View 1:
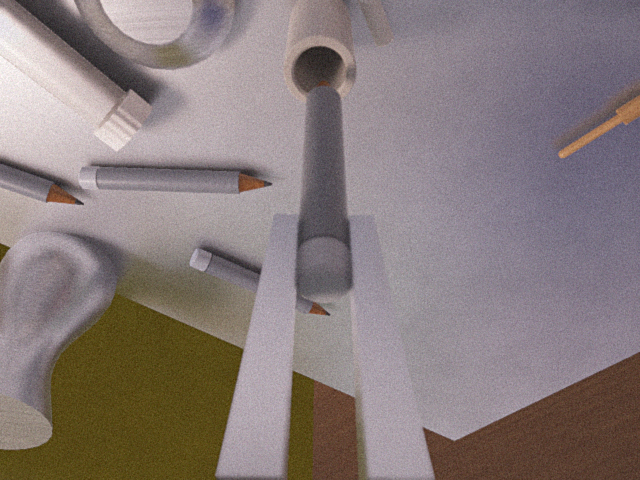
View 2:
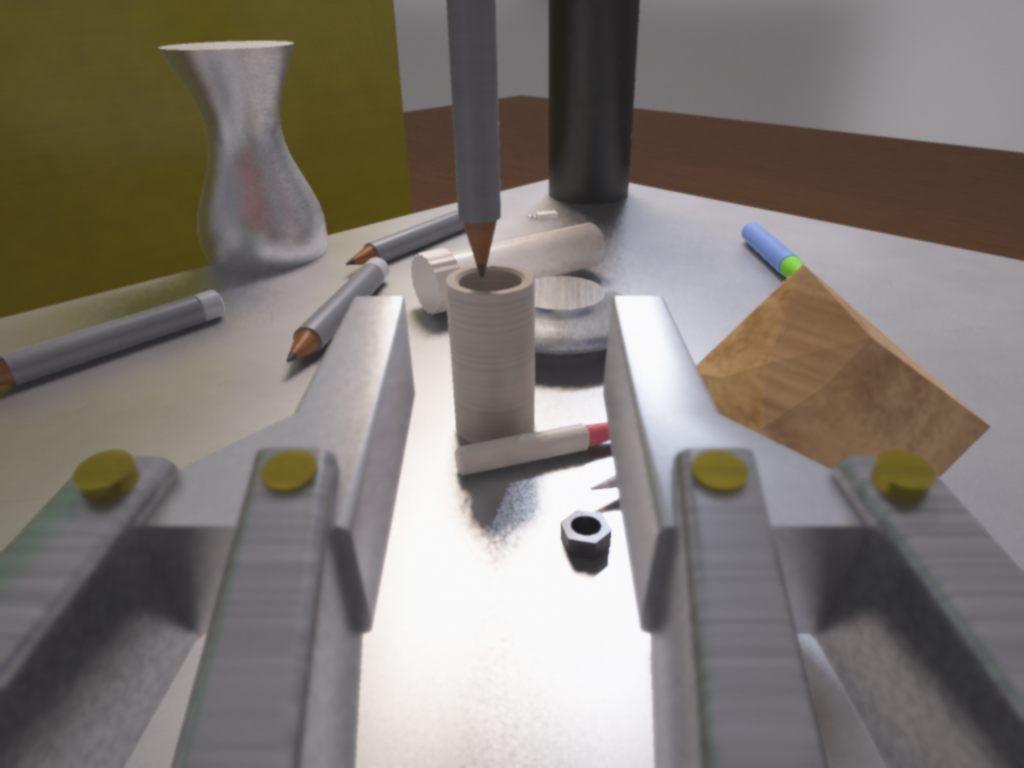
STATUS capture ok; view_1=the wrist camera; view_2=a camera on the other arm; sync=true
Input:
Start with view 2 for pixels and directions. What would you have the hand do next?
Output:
It's lined up and straight, so slide it straight in.

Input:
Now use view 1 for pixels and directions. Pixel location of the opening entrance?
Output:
[319, 73]

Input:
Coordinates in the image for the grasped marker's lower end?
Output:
[323, 79]

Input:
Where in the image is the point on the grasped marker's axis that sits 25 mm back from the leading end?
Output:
[323, 109]

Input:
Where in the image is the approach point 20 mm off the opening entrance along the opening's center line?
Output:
[319, 96]

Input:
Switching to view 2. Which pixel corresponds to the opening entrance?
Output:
[490, 278]

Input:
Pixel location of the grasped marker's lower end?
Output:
[482, 276]

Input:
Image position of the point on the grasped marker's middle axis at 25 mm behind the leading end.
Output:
[478, 199]

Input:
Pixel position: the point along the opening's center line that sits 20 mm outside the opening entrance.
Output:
[488, 217]

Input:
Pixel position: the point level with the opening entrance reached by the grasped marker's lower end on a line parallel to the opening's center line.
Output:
[482, 279]

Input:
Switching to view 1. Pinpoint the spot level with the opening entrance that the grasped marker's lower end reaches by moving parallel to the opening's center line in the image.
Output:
[323, 78]

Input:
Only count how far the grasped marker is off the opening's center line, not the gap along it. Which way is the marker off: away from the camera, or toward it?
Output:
away

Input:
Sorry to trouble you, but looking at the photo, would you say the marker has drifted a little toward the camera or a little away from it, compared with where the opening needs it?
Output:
away
